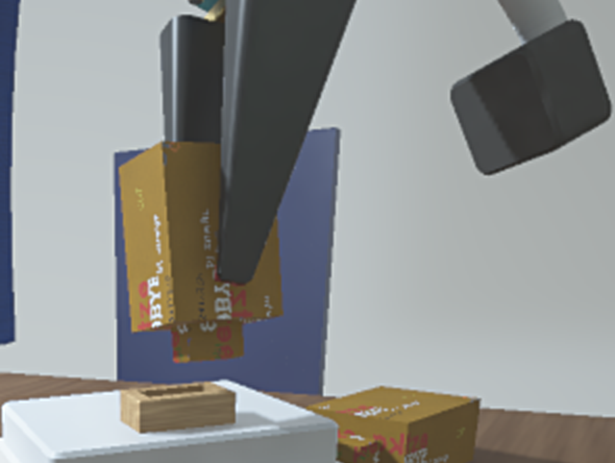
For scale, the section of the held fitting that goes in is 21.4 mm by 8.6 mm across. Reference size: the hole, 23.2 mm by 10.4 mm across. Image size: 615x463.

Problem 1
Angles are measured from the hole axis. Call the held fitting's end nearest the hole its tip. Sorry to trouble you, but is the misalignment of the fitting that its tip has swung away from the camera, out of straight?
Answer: No
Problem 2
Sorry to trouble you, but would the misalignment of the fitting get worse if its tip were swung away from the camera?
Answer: No
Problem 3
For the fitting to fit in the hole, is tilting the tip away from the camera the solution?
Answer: Yes
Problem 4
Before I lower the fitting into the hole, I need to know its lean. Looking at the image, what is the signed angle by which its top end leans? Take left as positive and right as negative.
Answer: 5°
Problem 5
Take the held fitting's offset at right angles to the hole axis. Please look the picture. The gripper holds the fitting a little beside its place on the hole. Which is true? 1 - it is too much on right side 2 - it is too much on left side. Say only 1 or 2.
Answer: 1
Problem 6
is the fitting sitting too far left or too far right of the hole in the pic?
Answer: too far right
